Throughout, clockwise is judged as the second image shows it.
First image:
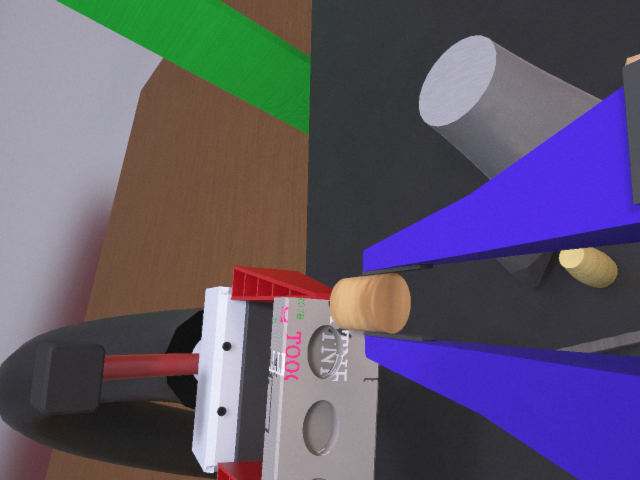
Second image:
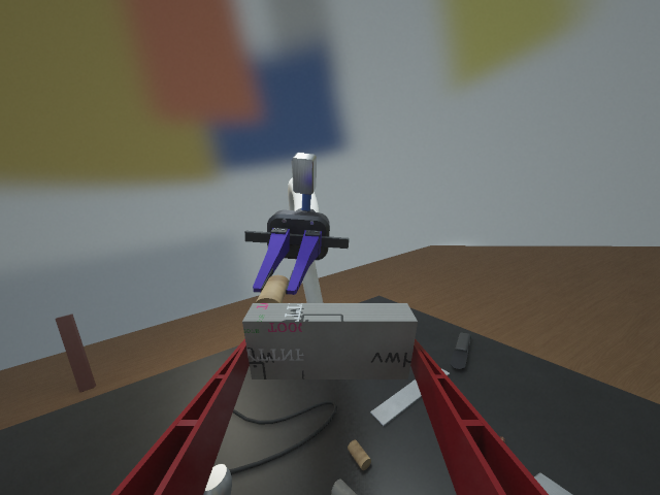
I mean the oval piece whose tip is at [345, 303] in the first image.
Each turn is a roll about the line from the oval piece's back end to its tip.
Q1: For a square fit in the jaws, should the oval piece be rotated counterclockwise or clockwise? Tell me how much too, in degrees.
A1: Clockwise, 4°
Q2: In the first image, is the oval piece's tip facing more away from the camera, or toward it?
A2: Away
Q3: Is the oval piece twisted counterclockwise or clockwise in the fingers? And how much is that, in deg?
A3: Counterclockwise, 4°
